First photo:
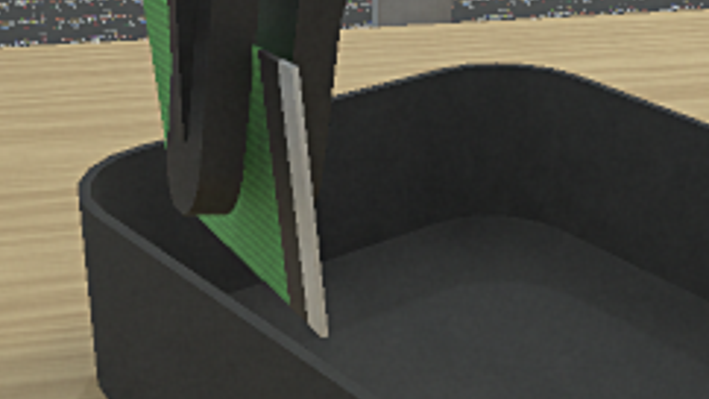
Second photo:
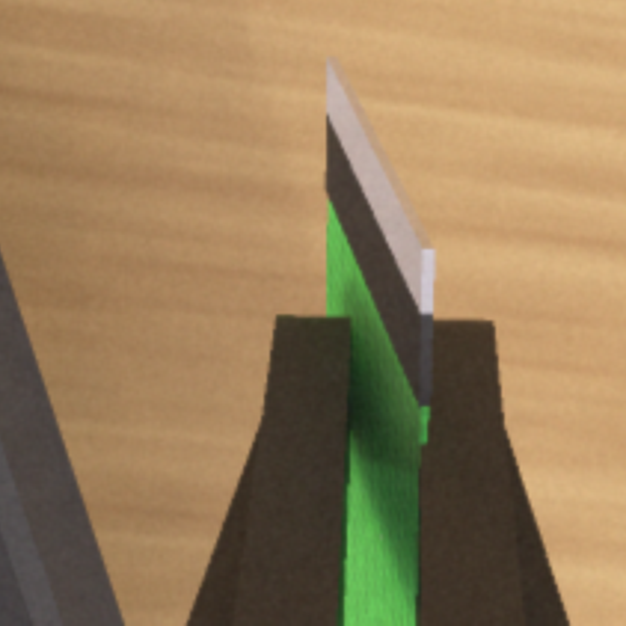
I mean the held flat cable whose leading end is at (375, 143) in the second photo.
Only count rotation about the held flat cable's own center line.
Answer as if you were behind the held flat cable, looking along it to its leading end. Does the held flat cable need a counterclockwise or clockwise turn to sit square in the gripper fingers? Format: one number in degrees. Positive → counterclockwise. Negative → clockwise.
+13
